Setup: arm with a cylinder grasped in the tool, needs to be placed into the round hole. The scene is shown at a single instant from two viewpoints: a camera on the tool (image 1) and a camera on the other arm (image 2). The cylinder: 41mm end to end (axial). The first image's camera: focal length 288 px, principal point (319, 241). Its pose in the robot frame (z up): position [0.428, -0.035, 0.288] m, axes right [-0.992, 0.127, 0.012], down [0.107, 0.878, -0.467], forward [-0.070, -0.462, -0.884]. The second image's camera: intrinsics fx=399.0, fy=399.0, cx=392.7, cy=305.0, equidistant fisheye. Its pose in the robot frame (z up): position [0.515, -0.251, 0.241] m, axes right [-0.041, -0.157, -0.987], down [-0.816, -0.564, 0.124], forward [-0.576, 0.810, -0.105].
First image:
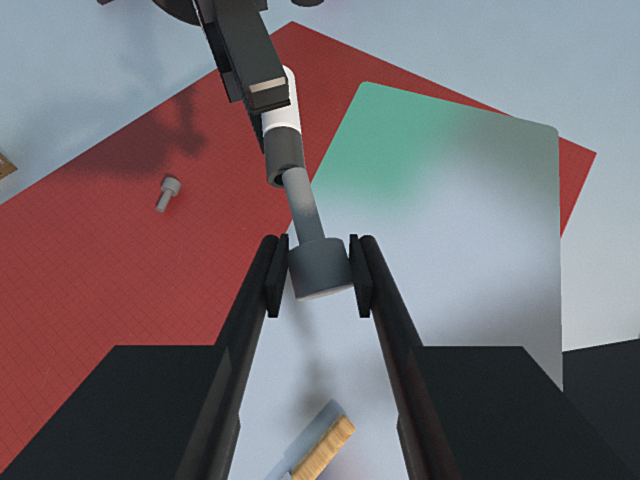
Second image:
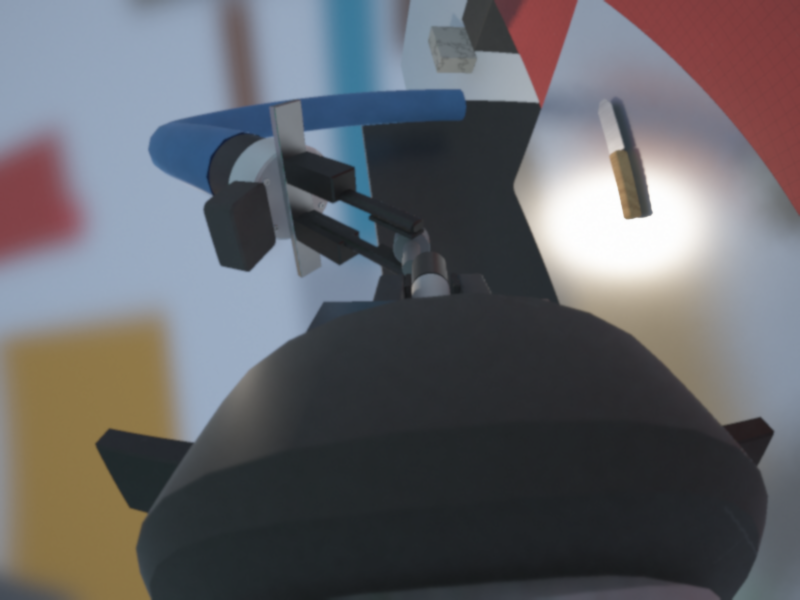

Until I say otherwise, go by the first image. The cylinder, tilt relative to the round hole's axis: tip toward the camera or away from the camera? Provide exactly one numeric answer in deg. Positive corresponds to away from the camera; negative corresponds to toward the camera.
0
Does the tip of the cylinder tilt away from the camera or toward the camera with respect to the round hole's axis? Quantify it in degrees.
0°
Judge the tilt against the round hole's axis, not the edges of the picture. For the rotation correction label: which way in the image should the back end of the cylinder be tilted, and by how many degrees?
Left, 8°
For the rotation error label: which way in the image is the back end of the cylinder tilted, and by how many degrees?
Right, 8°
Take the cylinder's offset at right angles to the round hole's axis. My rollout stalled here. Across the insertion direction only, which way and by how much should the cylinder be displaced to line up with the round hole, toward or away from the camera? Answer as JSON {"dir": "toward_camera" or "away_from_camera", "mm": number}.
{"dir": "away_from_camera", "mm": 7.4}
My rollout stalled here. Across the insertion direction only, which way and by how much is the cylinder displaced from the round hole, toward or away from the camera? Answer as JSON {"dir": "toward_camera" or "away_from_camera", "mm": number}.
{"dir": "toward_camera", "mm": 7.4}
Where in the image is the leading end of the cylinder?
(294, 174)
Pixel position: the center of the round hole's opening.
(286, 179)
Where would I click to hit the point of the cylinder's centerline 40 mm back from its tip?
(325, 288)
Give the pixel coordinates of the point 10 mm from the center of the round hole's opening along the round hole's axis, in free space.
(289, 204)
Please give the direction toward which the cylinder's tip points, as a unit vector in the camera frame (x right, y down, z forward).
[-0.26, -0.93, 0.27]
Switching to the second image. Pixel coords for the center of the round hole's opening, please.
(428, 265)
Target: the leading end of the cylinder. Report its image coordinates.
(411, 268)
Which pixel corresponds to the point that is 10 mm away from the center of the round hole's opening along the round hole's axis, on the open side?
(428, 255)
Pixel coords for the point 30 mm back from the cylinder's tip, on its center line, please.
(411, 246)
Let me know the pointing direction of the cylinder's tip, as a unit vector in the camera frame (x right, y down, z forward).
[-0.04, 0.46, -0.89]
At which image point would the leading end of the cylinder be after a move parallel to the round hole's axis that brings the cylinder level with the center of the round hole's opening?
(411, 271)
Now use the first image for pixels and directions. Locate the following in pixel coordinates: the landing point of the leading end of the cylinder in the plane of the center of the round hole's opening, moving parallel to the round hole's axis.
(293, 168)
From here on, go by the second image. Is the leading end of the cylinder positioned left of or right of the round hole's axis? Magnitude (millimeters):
left, 7.4 mm
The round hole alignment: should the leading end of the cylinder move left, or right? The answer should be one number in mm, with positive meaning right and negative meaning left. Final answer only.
7.4
